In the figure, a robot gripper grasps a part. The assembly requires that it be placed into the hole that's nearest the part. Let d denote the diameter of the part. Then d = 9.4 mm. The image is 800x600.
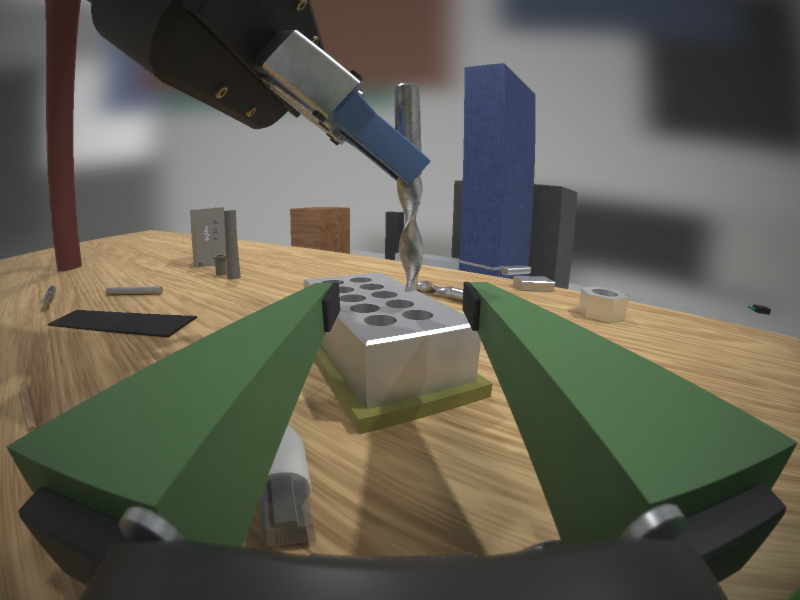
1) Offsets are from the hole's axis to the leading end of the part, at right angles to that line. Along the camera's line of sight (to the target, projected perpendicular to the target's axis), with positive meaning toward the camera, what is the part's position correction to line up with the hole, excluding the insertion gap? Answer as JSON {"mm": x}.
{"mm": 4.5}

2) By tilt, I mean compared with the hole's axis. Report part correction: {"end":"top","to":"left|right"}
{"end":"top","to":"right"}

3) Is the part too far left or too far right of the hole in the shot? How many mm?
Left, 2.4 mm
